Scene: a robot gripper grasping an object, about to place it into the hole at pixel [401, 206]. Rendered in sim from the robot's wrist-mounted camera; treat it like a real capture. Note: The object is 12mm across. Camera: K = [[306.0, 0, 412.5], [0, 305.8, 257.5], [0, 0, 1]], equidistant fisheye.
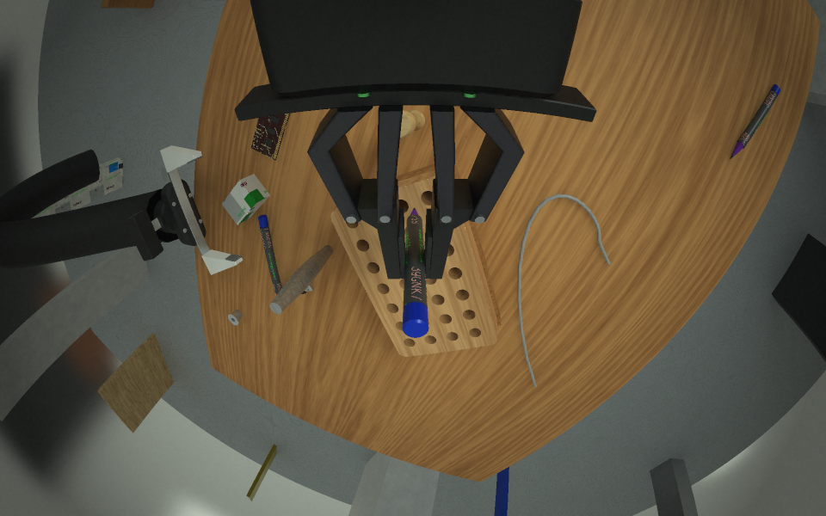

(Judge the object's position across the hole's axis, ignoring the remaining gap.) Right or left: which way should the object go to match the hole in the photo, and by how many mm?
Left, 11.6 mm
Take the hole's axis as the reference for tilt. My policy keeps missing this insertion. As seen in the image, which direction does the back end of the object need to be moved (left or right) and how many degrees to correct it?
Left, 11 degrees
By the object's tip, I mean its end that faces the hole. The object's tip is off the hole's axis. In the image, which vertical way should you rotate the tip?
Down
